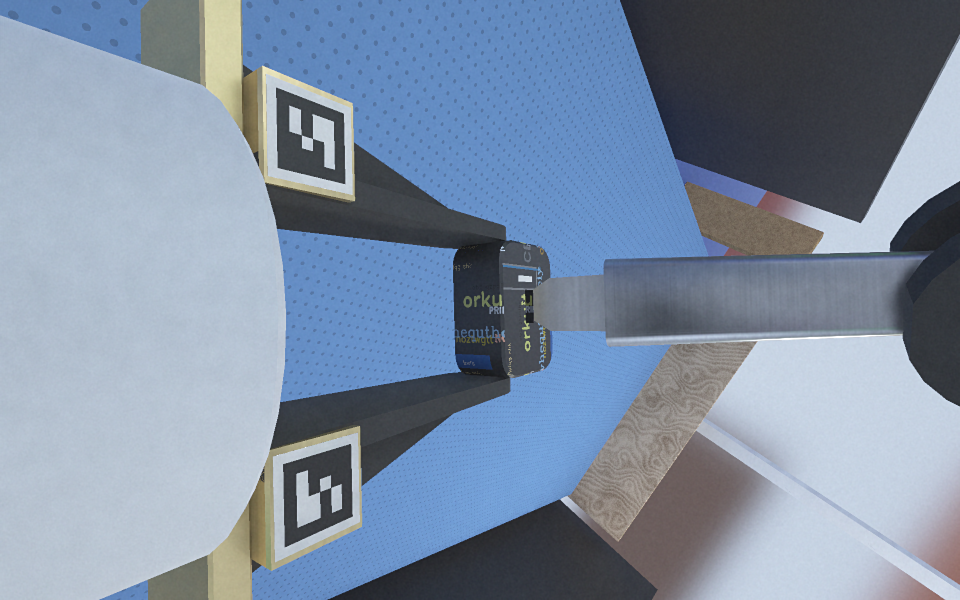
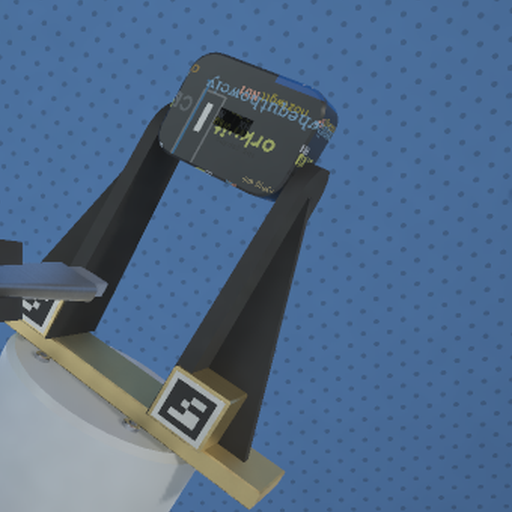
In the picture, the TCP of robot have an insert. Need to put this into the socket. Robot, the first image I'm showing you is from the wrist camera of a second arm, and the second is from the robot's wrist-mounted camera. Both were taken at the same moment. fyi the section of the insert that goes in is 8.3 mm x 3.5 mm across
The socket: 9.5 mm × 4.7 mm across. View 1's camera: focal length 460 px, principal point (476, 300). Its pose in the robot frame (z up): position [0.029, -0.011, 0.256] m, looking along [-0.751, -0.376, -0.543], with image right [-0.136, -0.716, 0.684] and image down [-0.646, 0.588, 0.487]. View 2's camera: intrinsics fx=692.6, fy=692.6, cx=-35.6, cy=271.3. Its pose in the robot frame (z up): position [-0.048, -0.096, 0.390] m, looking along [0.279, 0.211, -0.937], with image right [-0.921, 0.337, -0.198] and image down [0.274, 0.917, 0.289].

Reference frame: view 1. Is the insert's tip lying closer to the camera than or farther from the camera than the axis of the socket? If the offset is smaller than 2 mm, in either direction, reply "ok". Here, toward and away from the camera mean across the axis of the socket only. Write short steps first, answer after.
View 1: leading end at (536, 305), socket at (529, 306)
View 2: leading end at (97, 281), socket at (232, 122)
Let g be the gap along the axis, d the offset away from view 1's camera, and s the offset downward in view 1
s ≈ -0.2 mm
In view 1 it looks 1.2 mm out along the axis: 0.88 g + 0.48 d = 1.2
In view 2 it looks 47.9 mm across the axis (down is positive): -0.99 d - 0.11 s = 47.9
Solving: g = 27.7 mm, d = -48.4 mm
Answer: closer
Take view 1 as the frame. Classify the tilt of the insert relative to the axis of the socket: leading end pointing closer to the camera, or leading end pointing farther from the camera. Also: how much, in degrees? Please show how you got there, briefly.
If it were straight, the insert would be seen about 62° from end-on
It's seen about 62° from end-on
Its back end leans 62 - 62 = 0°
Answer: 0 deg
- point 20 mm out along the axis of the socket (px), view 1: (597, 304)
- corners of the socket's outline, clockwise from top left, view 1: (524, 289), (532, 289), (533, 322), (525, 323)
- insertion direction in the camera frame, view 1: [-0.82, 0.03, 0.58]
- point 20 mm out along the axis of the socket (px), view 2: (206, 106)
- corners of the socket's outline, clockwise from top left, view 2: (221, 107), (253, 120), (244, 137), (212, 123)
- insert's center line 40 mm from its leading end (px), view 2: (6, 281)
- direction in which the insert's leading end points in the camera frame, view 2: [0.62, 0.01, 0.79]
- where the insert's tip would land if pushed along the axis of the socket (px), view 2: (143, 281)
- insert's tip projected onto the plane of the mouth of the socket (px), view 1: (412, 309)
